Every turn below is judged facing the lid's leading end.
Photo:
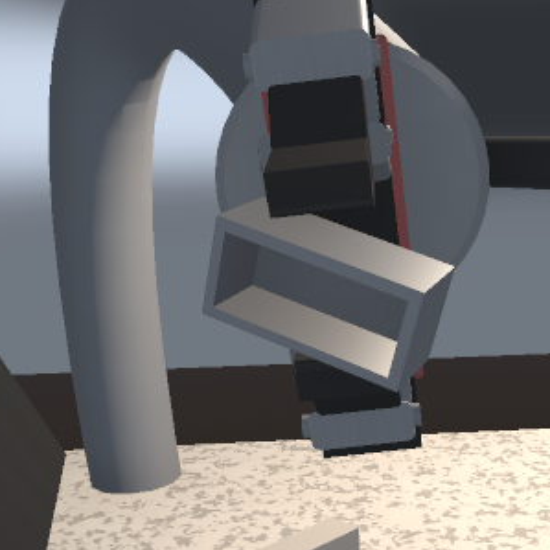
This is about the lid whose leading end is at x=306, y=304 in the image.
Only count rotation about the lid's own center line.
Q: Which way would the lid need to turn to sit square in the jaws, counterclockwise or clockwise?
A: counterclockwise

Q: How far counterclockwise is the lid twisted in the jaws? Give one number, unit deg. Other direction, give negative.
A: -21
